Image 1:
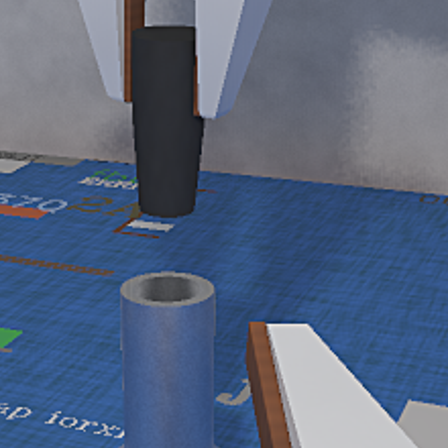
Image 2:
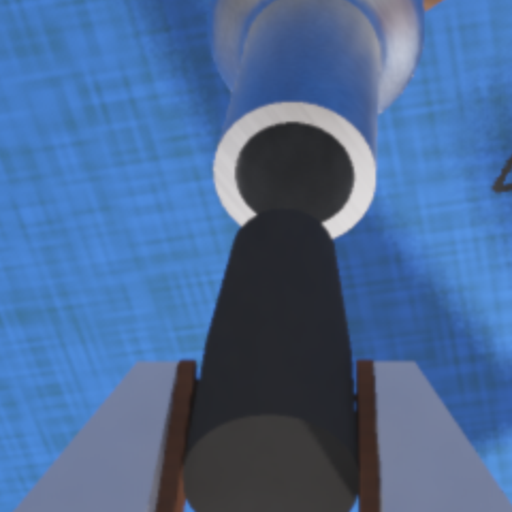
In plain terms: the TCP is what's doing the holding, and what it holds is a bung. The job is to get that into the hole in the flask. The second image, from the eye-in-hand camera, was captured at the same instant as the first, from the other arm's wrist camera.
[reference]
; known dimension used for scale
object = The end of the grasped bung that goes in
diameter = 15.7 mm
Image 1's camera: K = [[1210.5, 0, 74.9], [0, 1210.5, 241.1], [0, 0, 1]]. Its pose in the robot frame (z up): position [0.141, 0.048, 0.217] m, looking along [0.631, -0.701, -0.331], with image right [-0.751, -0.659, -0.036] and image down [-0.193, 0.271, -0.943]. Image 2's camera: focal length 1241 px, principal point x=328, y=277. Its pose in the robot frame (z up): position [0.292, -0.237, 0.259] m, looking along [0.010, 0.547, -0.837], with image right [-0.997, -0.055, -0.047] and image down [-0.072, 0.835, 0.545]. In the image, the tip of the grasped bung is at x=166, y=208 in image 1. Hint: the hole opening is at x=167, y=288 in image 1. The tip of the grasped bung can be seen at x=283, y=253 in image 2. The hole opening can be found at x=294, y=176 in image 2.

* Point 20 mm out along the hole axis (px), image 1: x=166, y=206
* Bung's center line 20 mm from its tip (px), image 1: x=168, y=122
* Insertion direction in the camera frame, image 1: [0.04, 0.94, 0.33]
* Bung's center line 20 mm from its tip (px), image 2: x=278, y=354
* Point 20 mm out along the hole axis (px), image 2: x=282, y=256
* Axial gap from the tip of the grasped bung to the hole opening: 19.5 mm
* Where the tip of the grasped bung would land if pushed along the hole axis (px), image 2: x=295, y=175
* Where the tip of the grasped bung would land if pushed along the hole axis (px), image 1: x=167, y=288
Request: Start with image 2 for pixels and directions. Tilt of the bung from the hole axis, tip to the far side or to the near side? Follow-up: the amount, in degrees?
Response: 1° to the near side
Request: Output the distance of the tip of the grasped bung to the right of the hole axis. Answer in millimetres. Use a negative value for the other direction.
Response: 0.0
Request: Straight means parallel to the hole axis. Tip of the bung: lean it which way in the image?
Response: Right
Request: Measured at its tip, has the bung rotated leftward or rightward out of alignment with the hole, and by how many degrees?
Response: Leftward, 3°
